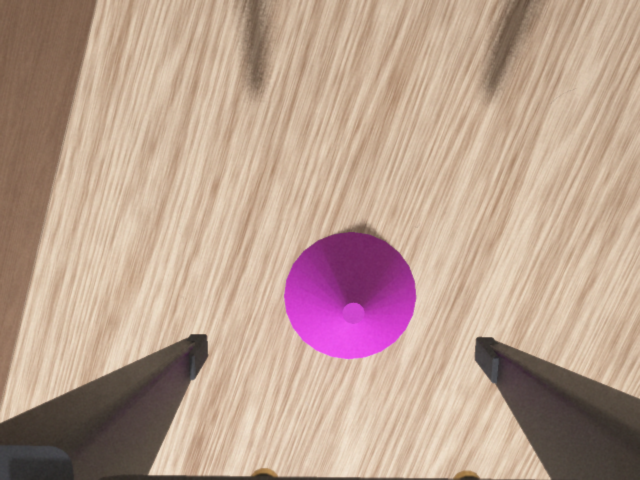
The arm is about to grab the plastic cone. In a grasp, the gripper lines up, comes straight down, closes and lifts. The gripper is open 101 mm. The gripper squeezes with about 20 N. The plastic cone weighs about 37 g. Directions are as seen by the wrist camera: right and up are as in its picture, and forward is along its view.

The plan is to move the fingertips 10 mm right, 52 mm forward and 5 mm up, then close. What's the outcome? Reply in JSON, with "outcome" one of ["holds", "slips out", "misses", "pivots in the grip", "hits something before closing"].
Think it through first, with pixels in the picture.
Open fingertips: [255, 311] and [458, 313]
Their height above the table: 21 mm
Way in: clear.
The fingers overlap it by 5 mm from their tips.
They meet a corner or a slope.
That's too steep for friction to hold.
Answer: {"outcome": "slips out"}

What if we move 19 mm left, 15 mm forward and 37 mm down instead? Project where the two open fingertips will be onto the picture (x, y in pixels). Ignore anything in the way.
[172, 426] and [416, 428]

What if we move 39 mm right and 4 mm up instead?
[312, 334] and [578, 336]

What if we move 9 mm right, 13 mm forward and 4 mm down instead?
[238, 347] and [485, 350]

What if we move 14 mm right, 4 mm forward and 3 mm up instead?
[245, 335] and [506, 338]

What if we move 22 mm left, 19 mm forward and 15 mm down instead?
[168, 370] and [407, 373]

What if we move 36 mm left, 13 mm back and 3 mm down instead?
[96, 362] and [384, 365]
